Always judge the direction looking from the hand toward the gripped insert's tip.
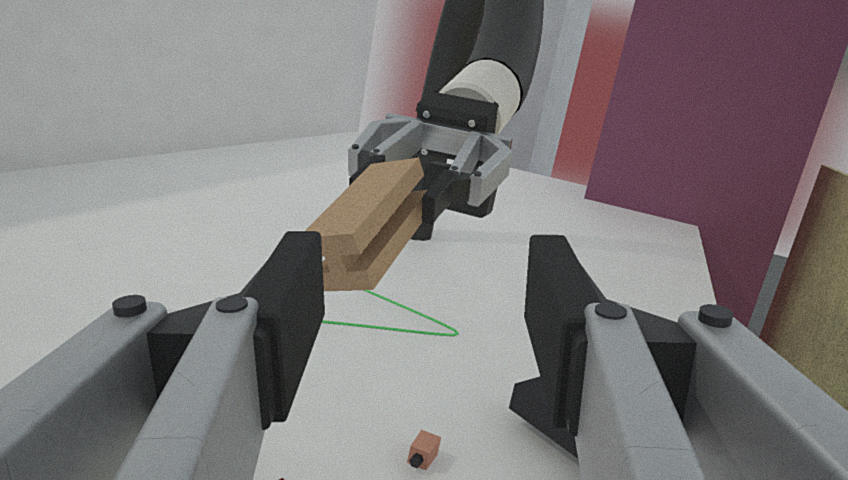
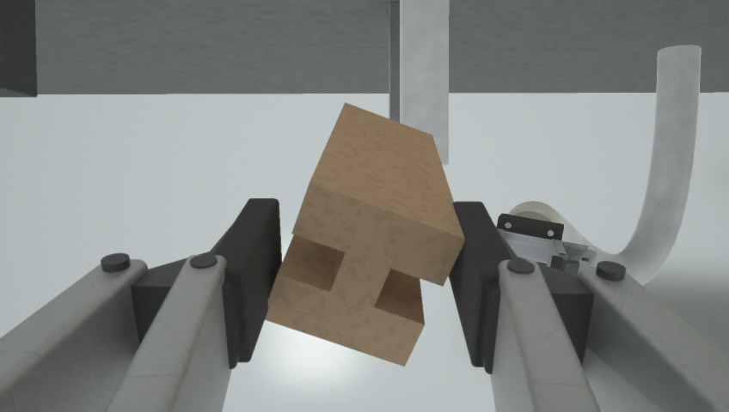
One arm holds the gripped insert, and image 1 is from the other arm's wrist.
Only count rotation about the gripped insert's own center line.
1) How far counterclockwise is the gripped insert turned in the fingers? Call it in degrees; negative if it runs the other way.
-20

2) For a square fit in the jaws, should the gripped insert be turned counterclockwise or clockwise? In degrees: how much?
counterclockwise, 20°
